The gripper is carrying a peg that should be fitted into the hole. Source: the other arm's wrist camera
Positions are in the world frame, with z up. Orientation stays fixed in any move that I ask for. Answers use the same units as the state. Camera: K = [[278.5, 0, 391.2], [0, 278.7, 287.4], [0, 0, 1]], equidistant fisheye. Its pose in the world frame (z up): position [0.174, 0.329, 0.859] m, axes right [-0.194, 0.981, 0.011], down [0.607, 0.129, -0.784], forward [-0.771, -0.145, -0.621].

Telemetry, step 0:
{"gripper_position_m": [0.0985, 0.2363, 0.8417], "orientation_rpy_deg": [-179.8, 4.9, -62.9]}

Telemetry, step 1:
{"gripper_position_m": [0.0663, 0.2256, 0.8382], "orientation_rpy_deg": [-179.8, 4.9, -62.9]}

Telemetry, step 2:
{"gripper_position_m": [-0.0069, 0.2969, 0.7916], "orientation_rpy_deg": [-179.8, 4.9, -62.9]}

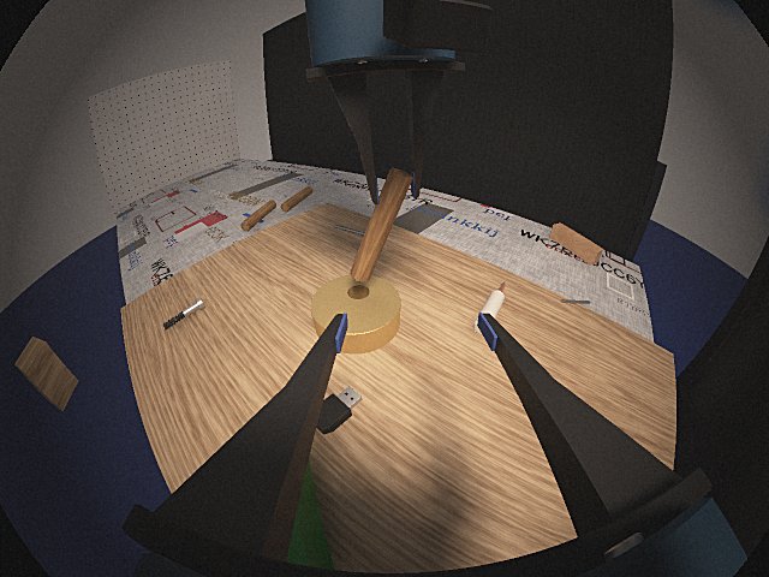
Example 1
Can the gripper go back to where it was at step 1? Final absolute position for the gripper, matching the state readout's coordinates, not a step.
[0.0663, 0.2256, 0.8382]
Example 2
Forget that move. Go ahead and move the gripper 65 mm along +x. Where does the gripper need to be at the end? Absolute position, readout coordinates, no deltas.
[0.0581, 0.2969, 0.7916]
